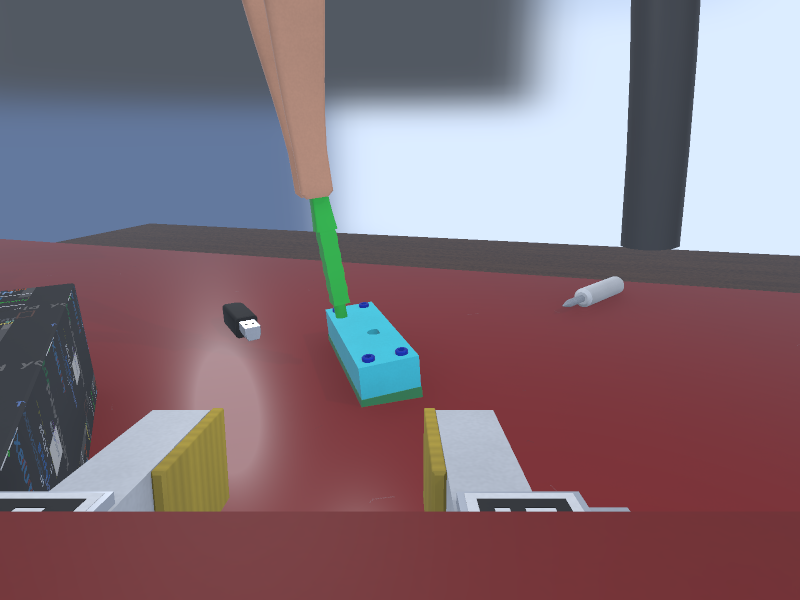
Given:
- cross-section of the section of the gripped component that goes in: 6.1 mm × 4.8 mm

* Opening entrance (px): [374, 331]
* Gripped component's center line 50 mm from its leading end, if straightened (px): [329, 202]
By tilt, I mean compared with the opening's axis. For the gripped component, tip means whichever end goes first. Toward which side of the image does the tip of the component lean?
Right
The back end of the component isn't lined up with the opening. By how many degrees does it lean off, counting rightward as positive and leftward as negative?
-4°
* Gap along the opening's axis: 9.7 mm
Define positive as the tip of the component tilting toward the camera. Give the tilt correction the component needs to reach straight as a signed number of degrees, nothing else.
-3
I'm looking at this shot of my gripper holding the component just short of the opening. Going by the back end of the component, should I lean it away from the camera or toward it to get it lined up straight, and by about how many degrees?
Toward the camera, 3°
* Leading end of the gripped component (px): [342, 316]
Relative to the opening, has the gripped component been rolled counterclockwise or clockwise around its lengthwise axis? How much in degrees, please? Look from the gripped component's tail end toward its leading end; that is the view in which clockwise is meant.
Unclear from this view: somewhere between 18° clockwise and 16° counterclockwise. A closer look or another angle would help.
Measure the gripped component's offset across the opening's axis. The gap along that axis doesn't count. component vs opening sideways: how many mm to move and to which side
13.4 mm, right
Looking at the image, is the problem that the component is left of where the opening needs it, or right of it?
It's left of it.
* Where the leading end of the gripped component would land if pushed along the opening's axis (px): [345, 336]
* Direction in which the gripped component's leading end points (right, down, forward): [0.16, 0.95, 0.28]
